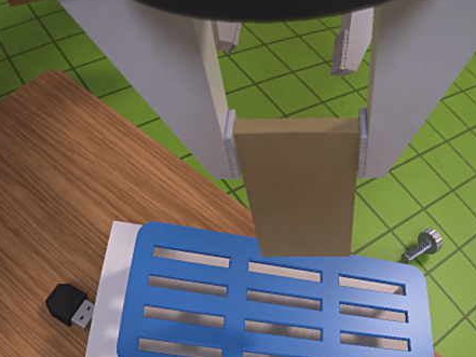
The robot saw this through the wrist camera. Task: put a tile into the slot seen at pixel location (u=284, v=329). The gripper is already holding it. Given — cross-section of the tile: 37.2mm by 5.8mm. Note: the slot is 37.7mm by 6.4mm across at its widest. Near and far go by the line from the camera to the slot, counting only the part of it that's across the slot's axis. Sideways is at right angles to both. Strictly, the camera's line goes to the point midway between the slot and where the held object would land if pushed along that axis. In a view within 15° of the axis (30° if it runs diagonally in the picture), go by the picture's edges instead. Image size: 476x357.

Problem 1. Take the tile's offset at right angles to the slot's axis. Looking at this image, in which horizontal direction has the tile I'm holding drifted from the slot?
To the left.
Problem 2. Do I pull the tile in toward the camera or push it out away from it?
Pull it in toward the camera, 14.9 mm.
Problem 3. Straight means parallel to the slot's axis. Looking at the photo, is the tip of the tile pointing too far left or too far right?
It's pointing too far right.
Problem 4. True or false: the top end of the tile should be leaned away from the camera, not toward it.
True
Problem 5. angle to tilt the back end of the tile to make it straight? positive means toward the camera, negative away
-13°
